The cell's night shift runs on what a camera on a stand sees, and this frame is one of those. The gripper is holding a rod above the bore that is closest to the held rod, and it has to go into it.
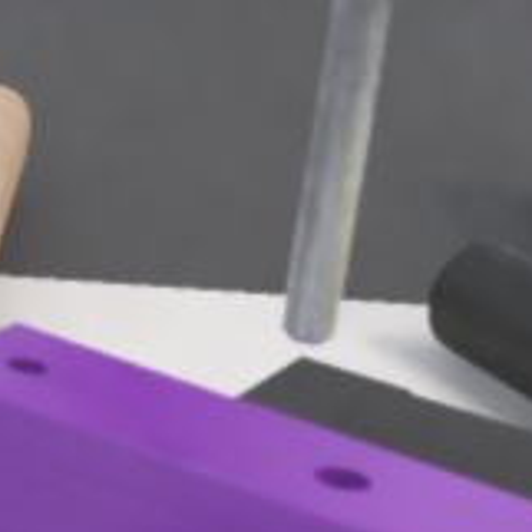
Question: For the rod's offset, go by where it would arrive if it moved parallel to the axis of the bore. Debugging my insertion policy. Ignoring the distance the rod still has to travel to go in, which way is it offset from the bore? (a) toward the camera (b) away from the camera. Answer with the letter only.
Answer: a
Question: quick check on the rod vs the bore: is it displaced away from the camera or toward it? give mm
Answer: toward the camera, 2 mm
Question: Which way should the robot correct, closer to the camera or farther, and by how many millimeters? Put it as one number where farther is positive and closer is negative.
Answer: +2 mm
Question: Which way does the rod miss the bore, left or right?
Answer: left
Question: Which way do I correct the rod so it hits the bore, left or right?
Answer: right
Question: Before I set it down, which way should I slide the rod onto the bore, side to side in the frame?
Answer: Right
